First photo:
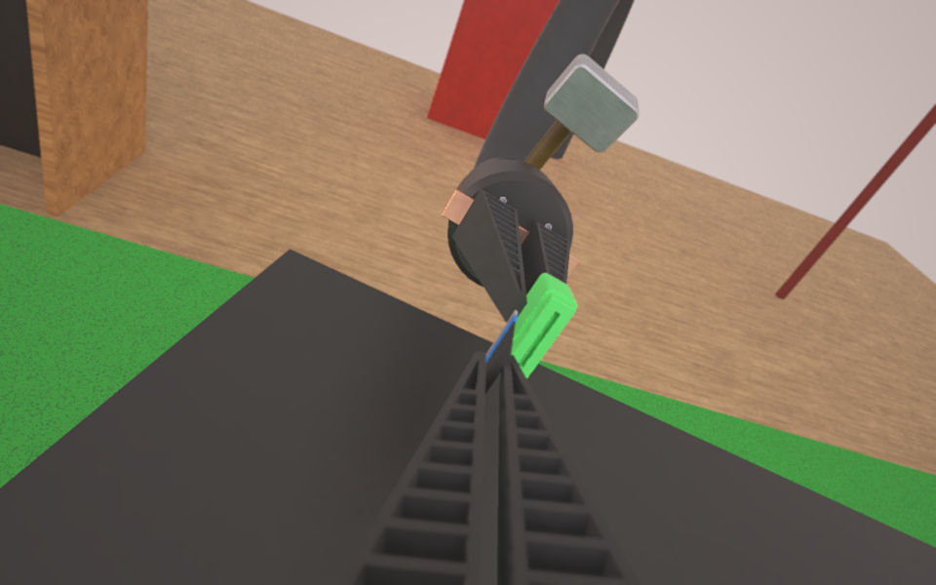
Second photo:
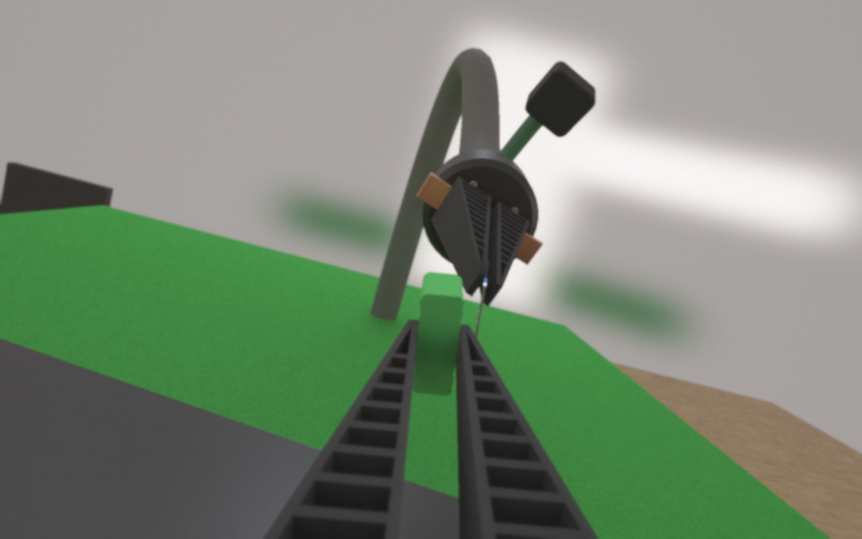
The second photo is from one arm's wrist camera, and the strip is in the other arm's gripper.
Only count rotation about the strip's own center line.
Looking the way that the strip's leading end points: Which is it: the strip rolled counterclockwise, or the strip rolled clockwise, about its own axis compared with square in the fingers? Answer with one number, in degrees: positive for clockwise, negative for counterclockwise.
24
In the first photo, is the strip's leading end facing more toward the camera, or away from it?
away
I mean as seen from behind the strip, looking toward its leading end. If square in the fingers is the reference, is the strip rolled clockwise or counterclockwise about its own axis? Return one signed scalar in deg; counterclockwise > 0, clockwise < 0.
-24
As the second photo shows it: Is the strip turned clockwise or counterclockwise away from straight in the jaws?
counterclockwise
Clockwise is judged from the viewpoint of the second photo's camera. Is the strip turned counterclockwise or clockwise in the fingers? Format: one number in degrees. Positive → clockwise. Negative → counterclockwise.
-24
